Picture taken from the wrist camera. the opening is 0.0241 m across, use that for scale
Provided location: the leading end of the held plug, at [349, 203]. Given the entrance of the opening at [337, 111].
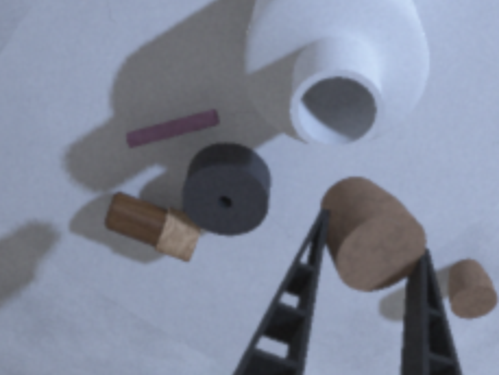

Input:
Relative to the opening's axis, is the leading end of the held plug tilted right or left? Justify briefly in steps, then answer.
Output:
Leading end at [349, 203]
20 mm back along its center line: [376, 245]
If it were straight, that would be at [353, 250]
The difference has a component of 23.2 px right
At about 3.85 px/mm, that's 23.2 / 3.85 = 6.0 mm
Its back end leans asin(6.0 / 20) = 17° that way, so its leading end points left
Final answer: Left
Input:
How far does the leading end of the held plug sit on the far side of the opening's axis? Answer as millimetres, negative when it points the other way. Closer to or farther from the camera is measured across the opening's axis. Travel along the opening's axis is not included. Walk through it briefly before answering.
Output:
Leading end at [349, 203], opening at [337, 111]
Gap along the axis ≈ 27.1 mm
Pushed straight in, it lands at [346, 151]
Its miss has a component of 39.7 px farther from the camera
Scale that way ≈ 2.73 px/mm
Offset = 39.7 / 2.73 = 14.5 mm
Final answer: 14.5
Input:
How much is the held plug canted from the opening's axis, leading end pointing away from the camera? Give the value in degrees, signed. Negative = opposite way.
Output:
2
